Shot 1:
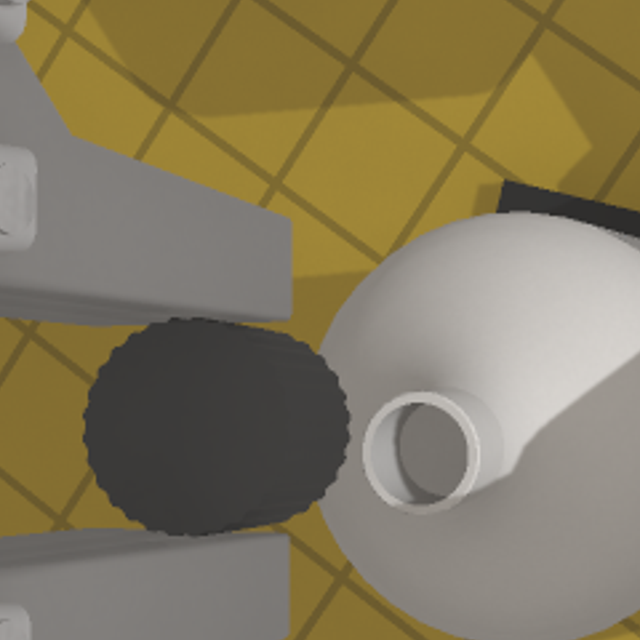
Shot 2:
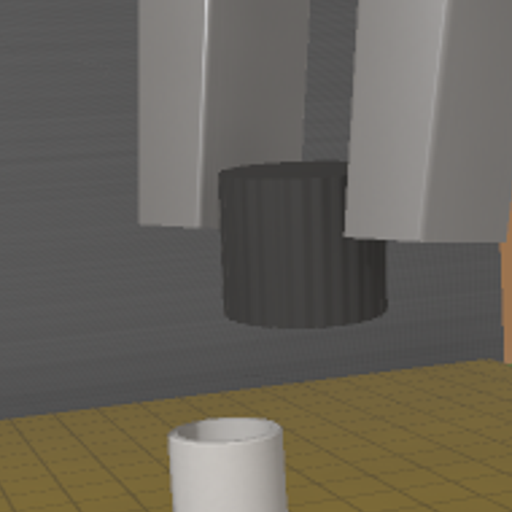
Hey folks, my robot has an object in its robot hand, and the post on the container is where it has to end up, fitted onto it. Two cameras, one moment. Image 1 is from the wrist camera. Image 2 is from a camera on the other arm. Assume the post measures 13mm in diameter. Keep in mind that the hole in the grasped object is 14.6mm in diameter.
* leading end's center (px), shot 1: (256, 427)
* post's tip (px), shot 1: (419, 454)
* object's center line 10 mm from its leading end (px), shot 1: (215, 426)
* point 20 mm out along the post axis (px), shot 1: (348, 472)
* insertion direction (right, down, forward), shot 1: [0.23, -0.03, 0.97]
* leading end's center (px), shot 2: (304, 310)
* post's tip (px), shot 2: (224, 429)
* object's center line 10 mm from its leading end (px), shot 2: (302, 226)
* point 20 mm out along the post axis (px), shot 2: (213, 253)
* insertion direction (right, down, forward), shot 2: [0.07, 0.99, 0.13]
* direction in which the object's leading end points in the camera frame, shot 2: [0.05, 0.98, 0.21]
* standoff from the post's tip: 12 mm
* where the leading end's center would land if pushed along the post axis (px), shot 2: (310, 409)
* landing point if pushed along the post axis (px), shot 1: (304, 419)
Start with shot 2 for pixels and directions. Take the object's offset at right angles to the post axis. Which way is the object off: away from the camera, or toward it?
away
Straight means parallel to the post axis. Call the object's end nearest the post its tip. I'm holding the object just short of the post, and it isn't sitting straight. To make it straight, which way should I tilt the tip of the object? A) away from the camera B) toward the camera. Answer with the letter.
B
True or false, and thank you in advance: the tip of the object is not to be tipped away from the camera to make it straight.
True
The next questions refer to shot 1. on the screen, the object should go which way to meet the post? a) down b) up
a
